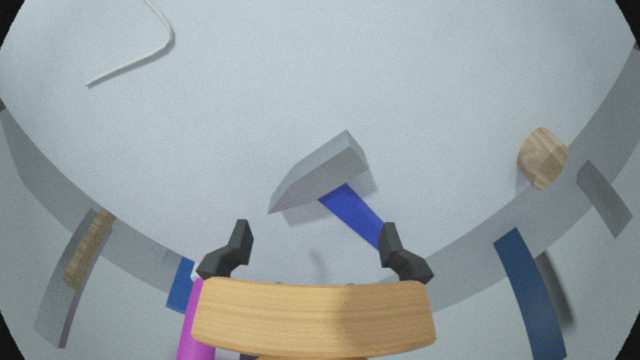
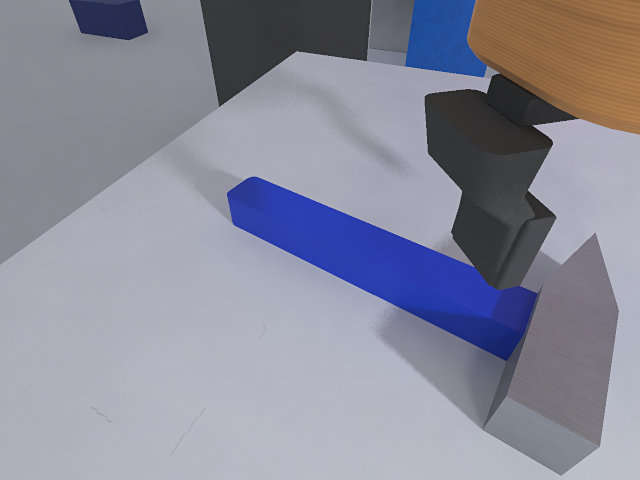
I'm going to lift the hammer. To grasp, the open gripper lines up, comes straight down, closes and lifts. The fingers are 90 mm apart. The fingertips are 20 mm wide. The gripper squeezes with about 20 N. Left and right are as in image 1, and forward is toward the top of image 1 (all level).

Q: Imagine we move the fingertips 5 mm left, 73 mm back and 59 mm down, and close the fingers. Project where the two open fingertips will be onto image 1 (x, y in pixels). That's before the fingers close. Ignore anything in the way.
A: (273, 226) and (353, 228)

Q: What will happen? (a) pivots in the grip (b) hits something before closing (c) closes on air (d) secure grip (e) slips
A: b
